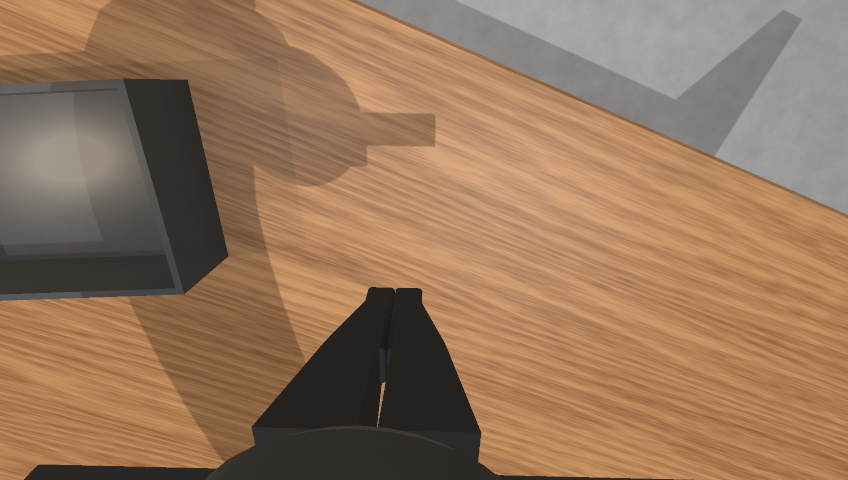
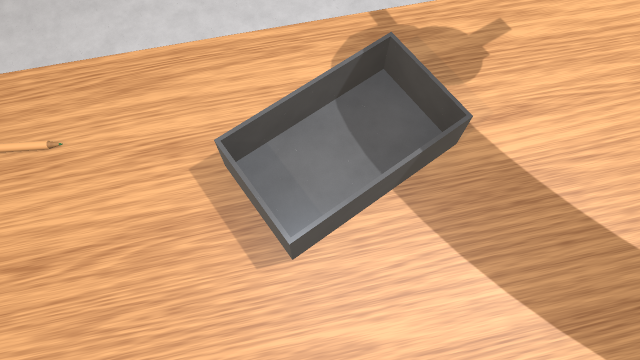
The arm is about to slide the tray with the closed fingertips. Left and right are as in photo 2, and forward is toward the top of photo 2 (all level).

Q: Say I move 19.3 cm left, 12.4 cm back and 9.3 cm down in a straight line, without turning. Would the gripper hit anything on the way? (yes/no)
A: no
